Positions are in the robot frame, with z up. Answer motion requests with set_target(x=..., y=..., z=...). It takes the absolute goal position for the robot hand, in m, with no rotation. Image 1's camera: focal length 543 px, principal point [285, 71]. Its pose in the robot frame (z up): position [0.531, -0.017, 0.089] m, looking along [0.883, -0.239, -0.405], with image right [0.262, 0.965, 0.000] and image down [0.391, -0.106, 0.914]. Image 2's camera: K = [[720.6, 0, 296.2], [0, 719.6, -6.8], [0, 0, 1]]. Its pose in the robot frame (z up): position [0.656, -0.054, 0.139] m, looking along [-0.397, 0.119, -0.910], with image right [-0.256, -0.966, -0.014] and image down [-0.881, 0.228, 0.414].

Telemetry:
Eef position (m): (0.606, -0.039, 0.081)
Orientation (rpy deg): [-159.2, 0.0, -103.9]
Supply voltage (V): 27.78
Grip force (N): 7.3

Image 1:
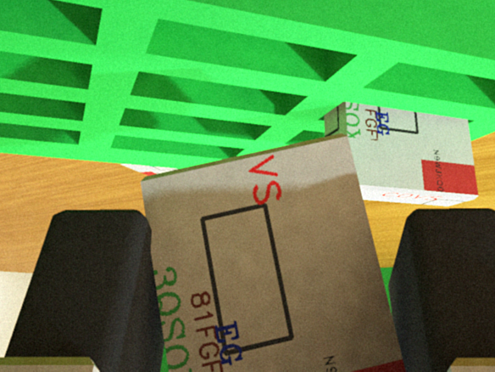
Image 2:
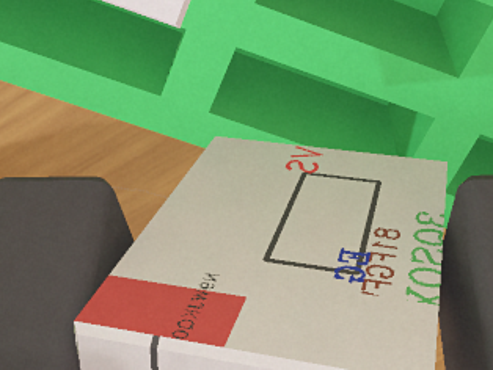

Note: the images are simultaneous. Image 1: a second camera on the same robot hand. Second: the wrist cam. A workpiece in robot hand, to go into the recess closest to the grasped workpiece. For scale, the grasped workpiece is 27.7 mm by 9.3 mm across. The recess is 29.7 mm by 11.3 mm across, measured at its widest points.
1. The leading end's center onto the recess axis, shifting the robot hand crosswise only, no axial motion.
set_target(x=0.605, y=-0.038, z=0.081)

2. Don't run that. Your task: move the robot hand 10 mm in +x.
set_target(x=0.616, y=-0.039, z=0.081)
